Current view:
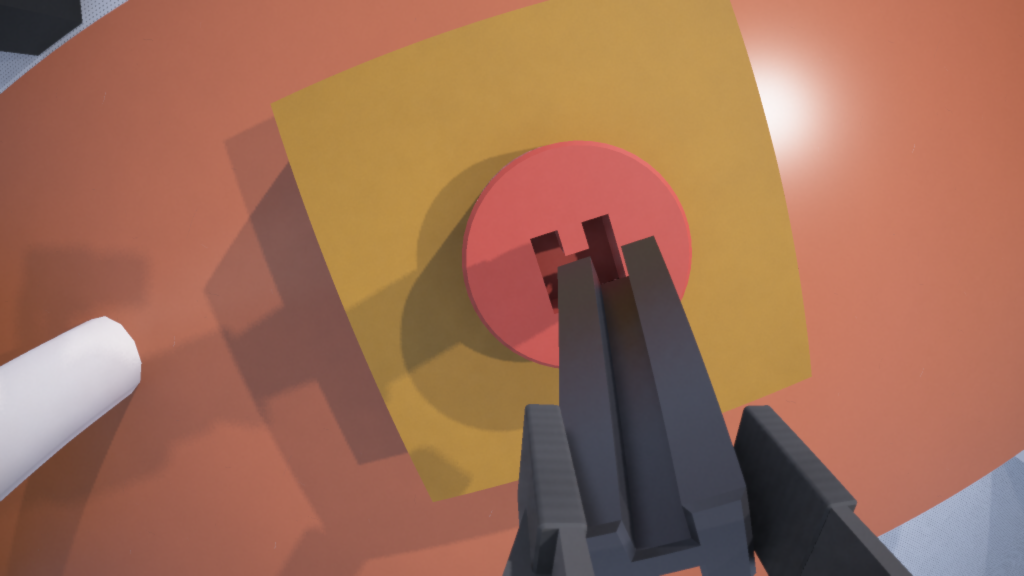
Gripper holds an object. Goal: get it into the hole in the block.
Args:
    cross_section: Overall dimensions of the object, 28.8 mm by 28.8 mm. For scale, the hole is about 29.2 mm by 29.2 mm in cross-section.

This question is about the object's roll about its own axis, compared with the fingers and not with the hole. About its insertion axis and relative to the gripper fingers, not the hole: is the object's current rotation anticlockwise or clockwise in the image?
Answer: anticlockwise

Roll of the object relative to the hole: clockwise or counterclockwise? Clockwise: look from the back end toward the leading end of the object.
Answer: Counterclockwise

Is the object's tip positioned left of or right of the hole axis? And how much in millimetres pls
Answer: Right, 6.5 mm

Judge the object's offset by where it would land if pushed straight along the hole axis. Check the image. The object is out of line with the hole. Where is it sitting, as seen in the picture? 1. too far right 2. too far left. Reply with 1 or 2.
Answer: 1

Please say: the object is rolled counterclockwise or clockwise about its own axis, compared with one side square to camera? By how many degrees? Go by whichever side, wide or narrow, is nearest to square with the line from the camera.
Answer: Counterclockwise, 6°

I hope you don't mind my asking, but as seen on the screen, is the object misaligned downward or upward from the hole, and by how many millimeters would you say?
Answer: Downward, 0.7 mm

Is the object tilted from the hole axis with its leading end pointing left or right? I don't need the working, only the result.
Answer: Right

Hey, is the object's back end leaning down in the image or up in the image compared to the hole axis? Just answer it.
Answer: Down

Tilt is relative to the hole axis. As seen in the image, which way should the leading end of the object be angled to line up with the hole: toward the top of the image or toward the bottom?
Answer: bottom
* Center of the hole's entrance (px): [581, 264]
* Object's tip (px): [619, 290]
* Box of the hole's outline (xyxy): [532, 213, 627, 314]
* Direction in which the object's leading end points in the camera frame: [0.07, -0.49, 0.87]

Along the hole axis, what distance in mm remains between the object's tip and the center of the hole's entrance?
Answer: Hard to tell from nearly end-on: about 24 to 44 mm. A side view would help.
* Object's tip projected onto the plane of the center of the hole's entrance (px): [598, 266]
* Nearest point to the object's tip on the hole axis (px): [598, 288]
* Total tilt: 16°
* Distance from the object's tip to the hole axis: 6.5 mm
